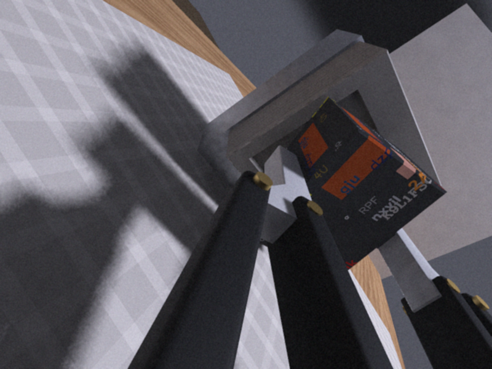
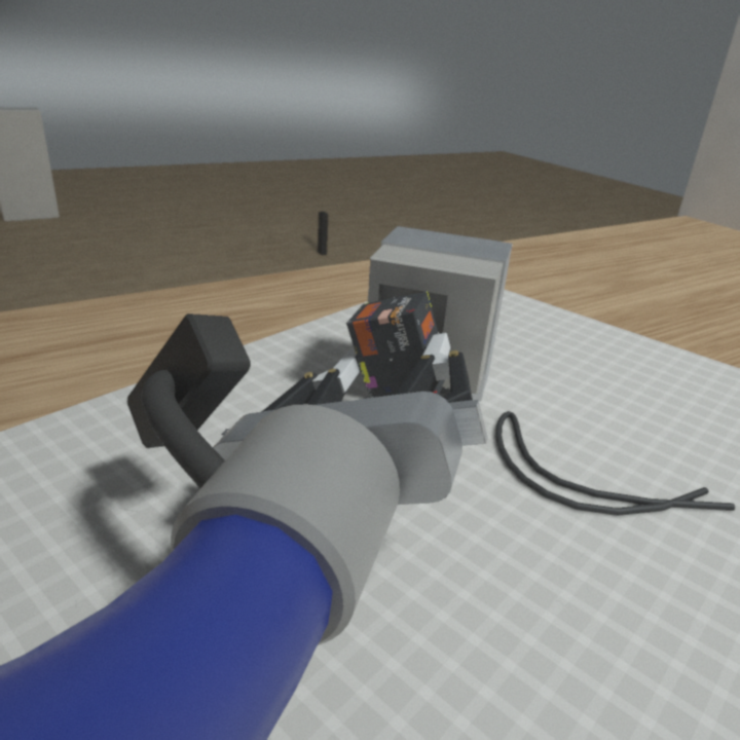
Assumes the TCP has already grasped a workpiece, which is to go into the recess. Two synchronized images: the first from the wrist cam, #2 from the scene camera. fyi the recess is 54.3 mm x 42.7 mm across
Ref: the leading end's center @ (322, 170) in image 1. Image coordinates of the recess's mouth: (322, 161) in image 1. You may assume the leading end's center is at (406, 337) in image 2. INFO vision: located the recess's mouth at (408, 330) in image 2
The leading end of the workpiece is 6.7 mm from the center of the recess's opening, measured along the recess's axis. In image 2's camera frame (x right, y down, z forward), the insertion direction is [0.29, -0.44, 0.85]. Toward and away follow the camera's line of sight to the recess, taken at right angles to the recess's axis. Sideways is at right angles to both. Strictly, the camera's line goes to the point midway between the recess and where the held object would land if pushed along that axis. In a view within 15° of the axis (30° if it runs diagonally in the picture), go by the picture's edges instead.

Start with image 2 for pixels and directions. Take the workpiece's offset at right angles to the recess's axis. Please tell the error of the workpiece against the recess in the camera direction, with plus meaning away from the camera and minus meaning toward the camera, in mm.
+1.7 mm

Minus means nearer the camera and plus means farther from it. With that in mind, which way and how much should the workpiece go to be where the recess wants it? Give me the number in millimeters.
-1.7 mm

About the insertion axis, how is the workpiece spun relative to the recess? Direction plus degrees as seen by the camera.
CCW 21.0°

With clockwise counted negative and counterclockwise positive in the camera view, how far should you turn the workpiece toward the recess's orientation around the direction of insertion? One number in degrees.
-21.0°

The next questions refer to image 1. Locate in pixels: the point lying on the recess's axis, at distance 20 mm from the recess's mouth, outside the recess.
(333, 184)

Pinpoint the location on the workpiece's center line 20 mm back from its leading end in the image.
(334, 196)

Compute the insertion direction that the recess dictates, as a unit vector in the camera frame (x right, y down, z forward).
[0.00, -0.54, 0.84]

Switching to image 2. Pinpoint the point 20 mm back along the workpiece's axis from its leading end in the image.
(397, 350)

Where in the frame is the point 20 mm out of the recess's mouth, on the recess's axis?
(400, 343)

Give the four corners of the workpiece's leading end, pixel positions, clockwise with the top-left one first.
(365, 304), (426, 292), (447, 370), (387, 378)

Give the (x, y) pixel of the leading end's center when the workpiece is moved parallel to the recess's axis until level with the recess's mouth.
(408, 333)

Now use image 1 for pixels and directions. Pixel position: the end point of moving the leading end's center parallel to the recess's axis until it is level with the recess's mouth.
(318, 163)
